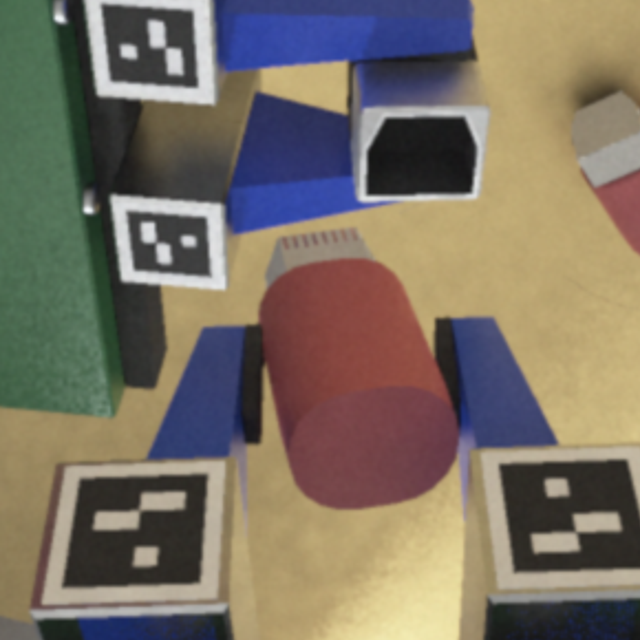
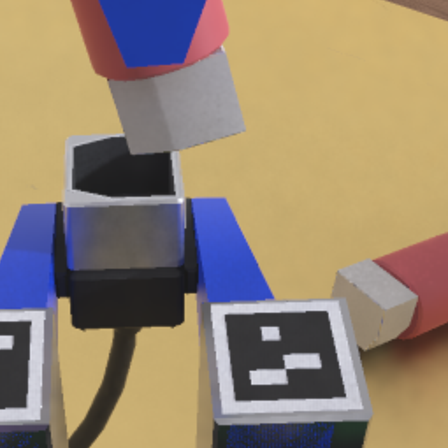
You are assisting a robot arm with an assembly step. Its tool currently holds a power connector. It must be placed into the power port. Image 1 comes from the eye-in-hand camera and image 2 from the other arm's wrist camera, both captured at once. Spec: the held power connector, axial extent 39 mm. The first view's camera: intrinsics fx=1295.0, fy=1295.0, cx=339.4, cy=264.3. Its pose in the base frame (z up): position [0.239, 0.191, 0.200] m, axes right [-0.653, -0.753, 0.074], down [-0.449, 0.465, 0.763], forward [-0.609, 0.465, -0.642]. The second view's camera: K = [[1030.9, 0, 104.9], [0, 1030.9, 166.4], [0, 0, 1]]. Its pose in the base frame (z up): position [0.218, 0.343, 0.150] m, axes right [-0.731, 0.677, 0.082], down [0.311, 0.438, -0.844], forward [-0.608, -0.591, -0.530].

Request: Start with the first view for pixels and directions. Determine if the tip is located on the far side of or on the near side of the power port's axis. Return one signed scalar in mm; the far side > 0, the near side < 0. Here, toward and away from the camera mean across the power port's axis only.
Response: 6
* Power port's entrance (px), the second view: x=122, y=165

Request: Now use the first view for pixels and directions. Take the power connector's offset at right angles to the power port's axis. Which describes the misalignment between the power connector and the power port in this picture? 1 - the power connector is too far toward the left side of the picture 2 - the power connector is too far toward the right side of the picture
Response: 1

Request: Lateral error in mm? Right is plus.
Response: -16 mm

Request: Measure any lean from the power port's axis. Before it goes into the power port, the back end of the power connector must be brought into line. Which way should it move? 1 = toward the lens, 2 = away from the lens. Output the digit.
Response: 2

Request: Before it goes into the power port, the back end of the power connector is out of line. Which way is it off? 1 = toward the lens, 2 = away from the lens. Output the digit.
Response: 1
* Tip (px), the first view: x=320, y=275
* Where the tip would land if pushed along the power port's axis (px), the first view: x=315, y=199

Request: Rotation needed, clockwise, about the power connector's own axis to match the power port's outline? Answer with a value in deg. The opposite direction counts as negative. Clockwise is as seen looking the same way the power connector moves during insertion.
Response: 3

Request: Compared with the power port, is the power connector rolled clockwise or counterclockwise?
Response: Counterclockwise
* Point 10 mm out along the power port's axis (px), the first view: x=429, y=203
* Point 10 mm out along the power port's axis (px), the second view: x=120, y=104
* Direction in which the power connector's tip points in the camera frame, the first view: [-0.16, -0.47, 0.87]
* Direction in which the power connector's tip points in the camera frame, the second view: [0.29, 0.85, 0.44]
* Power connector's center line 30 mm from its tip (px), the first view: x=359, y=401
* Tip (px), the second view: x=182, y=121
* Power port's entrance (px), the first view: x=422, y=156
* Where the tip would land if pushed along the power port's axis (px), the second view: x=182, y=226
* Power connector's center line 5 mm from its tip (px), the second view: x=171, y=85

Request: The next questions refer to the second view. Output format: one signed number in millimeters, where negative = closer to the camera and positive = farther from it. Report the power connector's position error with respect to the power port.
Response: -15
